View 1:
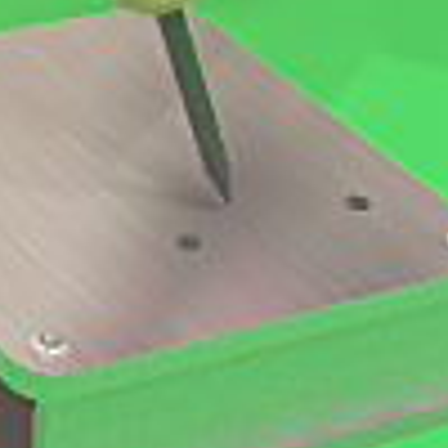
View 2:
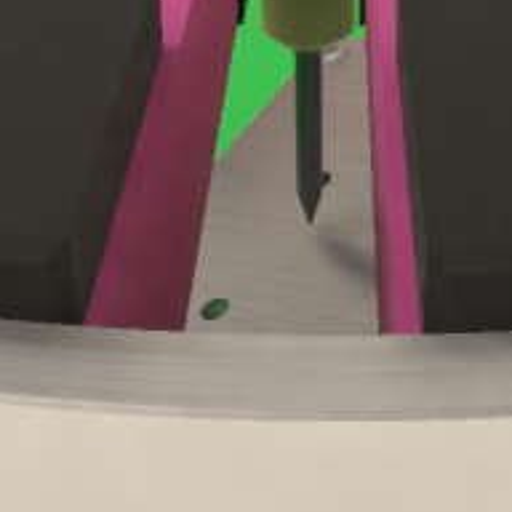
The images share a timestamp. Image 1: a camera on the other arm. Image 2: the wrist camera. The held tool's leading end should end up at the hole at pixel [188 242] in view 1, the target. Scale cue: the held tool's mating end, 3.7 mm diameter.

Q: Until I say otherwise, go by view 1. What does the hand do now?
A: Tilt the held tool's tail end 21° to the right and 3° nearer to the camera, pivoting on its bottom. Move the held tool 4.8 mm to the left and 9.8 mm nearer to the camera. Then slide it straight in.
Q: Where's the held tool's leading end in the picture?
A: [228, 203]
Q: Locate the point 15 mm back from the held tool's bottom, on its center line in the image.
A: [197, 104]
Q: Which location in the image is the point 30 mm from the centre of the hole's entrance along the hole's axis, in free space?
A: [207, 35]
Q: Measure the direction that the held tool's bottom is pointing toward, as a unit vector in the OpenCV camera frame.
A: [0.29, 0.84, 0.46]
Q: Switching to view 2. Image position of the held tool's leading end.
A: [310, 222]
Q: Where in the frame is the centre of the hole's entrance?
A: [318, 180]
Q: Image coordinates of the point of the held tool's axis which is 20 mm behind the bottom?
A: [308, 102]
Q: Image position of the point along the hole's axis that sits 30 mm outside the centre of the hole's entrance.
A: [241, 22]
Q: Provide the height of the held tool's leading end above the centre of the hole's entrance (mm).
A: 1.2
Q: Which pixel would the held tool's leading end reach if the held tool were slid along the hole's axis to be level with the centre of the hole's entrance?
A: [313, 228]
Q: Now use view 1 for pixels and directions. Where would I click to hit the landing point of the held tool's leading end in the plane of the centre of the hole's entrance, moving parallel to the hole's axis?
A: [227, 210]
